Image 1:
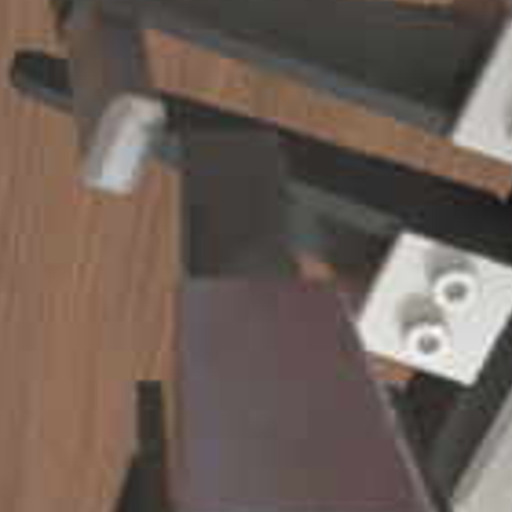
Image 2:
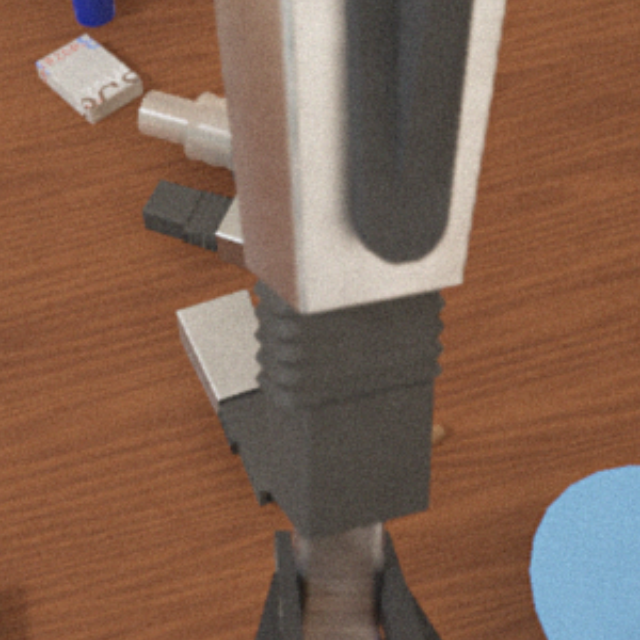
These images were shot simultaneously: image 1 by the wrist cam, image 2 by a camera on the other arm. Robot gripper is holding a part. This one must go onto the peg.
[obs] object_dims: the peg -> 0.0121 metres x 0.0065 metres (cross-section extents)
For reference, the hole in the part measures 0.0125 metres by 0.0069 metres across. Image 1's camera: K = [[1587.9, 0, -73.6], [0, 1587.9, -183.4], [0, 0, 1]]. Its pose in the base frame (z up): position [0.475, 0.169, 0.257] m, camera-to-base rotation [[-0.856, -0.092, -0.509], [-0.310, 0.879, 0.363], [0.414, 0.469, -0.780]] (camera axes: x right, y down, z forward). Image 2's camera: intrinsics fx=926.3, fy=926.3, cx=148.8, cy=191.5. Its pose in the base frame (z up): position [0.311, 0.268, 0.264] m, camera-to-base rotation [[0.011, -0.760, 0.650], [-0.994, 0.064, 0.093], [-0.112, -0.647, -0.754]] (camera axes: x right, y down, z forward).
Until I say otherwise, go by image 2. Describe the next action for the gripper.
Swing the part's back end 4 deg toward the viewer, pivoting on its leading end. Twist it 21 deg clockwise, as seen from its back end. Shift the part 0.9 mm to the left and 12.2 mm away from the viewer. Then slide it straight on.
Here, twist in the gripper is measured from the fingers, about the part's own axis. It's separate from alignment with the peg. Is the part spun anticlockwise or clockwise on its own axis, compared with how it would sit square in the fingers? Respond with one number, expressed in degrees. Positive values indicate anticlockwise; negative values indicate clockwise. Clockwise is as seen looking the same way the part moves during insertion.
0
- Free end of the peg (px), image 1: (124, 152)
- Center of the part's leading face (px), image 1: (227, 194)
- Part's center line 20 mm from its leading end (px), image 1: (246, 305)
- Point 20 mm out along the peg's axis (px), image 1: (145, 264)
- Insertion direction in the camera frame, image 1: [0.02, -0.34, 0.94]
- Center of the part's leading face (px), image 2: (347, 500)
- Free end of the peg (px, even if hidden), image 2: (341, 441)
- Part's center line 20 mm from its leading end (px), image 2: (349, 349)
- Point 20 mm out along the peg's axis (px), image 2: (344, 307)
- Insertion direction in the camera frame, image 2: [0.06, 0.93, 0.37]
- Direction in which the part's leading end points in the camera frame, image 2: [0.05, 0.95, 0.30]
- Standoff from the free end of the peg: 0.7 mm
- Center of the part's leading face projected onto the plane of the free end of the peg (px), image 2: (346, 505)
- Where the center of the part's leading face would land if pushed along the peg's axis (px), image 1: (226, 190)
